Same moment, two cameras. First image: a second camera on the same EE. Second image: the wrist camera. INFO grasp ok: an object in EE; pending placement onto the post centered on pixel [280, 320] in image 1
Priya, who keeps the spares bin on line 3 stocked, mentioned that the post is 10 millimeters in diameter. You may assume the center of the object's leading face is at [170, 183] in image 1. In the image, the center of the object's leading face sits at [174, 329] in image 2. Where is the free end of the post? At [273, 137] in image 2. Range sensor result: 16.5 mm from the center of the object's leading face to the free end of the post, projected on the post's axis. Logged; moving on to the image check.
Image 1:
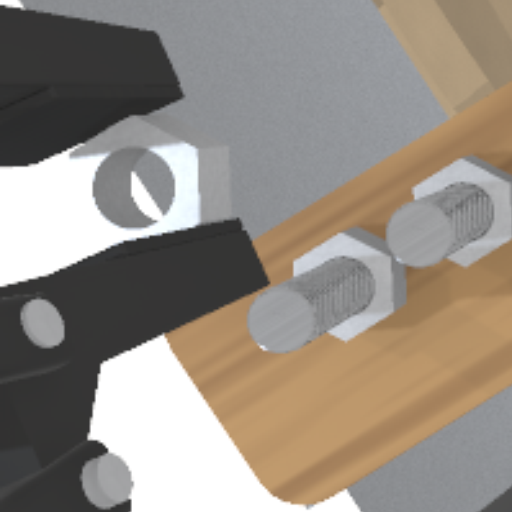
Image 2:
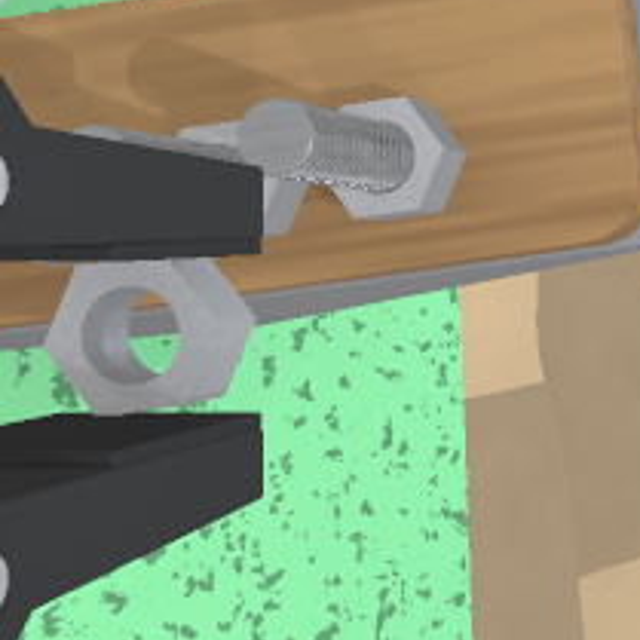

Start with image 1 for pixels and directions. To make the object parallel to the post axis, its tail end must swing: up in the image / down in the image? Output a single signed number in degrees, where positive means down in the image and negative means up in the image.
2
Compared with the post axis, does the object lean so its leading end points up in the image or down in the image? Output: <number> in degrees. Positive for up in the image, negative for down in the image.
-2
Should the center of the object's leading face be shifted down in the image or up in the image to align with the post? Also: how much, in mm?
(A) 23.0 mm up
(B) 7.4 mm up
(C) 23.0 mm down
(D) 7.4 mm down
C
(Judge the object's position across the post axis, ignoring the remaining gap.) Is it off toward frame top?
Yes
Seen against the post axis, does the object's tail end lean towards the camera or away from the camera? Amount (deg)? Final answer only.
3° away
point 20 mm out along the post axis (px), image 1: [221, 352]
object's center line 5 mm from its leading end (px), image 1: [149, 186]
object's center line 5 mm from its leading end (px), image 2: [149, 333]
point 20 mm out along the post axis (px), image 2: [176, 118]
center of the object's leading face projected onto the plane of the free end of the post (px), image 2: [255, 325]
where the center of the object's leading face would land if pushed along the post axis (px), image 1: [223, 172]
